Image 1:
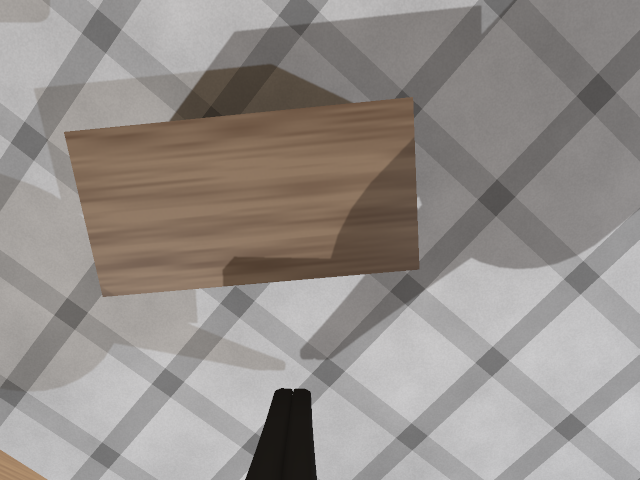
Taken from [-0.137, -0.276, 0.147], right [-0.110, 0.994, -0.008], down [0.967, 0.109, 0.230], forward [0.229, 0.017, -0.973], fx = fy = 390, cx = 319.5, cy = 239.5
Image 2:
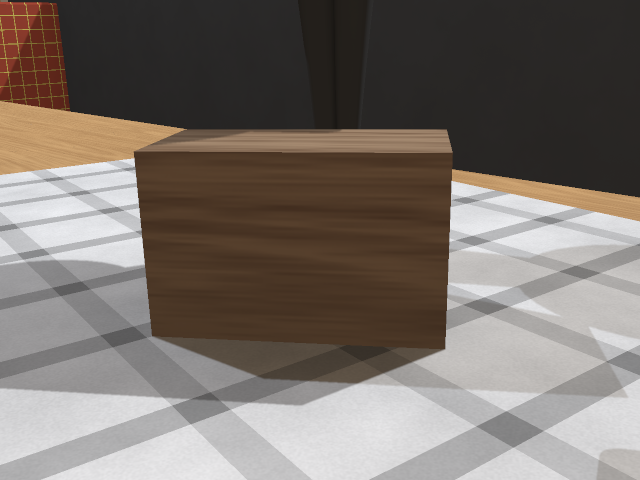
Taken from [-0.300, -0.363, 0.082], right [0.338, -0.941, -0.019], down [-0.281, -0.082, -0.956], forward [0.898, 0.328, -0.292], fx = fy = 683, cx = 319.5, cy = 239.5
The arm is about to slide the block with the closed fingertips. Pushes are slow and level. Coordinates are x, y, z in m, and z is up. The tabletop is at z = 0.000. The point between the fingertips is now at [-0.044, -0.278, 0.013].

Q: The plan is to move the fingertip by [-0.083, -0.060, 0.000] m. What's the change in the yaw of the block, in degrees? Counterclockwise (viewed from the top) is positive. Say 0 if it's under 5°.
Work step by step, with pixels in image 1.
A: The push goes from [293, 392] to [137, 157].
In image 1, it goes mostly up.
The center of mass is at [264, 191]. Projected to the push's height, it's at [269, 187].
The push's line passes left of the center of mass.
Pushing up, left of the center of mass, turns it clockwise.
Answer: -38
